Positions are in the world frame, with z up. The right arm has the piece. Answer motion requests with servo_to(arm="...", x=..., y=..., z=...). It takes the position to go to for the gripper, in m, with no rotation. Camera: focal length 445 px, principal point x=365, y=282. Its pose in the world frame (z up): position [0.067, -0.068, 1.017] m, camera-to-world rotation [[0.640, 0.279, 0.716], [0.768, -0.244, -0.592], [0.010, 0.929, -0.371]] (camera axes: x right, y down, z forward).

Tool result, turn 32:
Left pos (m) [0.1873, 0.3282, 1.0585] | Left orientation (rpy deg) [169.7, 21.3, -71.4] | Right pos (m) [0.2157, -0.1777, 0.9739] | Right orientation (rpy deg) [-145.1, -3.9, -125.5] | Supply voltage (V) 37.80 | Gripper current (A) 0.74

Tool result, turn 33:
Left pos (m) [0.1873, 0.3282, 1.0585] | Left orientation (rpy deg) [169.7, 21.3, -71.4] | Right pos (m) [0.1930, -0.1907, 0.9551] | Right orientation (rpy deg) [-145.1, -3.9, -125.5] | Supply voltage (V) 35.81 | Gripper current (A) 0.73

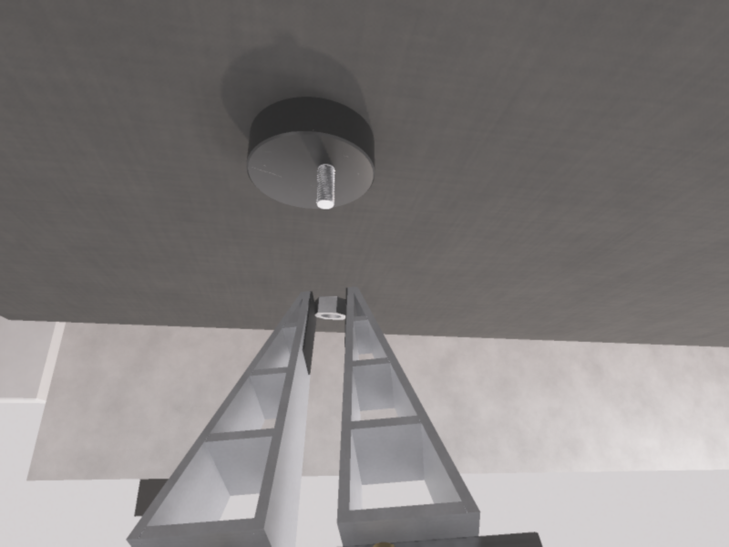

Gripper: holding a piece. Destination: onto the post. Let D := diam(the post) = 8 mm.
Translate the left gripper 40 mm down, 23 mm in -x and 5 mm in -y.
servo_to(arm="left", x=0.1643, y=0.3232, z=1.0185)
